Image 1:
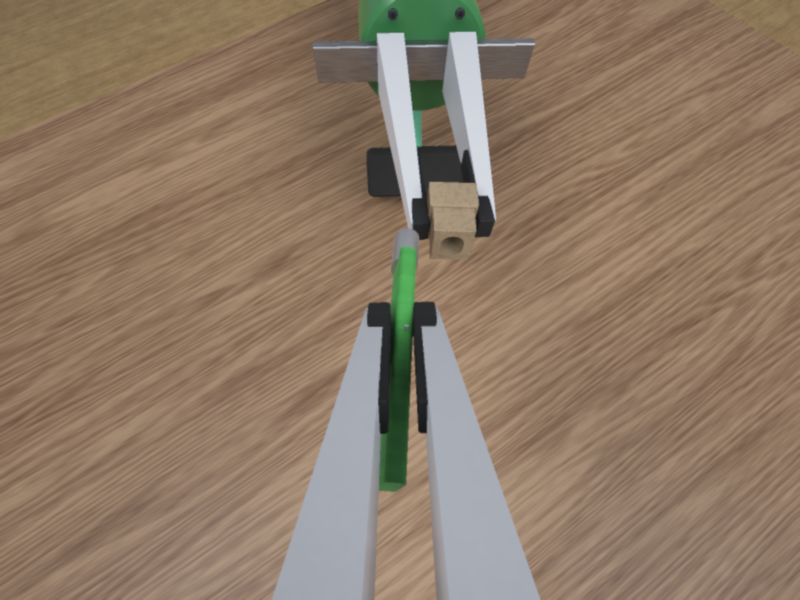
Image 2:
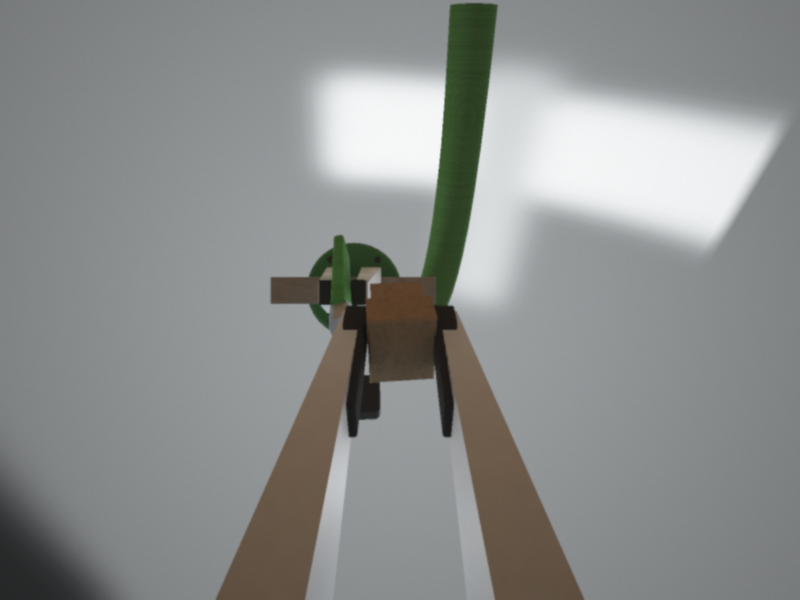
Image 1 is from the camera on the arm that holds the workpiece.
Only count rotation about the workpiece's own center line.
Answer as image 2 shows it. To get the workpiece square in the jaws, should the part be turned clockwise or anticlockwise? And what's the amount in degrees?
Clockwise, 12°

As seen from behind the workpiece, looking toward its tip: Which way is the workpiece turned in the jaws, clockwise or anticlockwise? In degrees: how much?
Clockwise, 12°

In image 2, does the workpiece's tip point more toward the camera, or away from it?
Toward

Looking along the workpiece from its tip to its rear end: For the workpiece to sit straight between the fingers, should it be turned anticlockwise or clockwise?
Clockwise
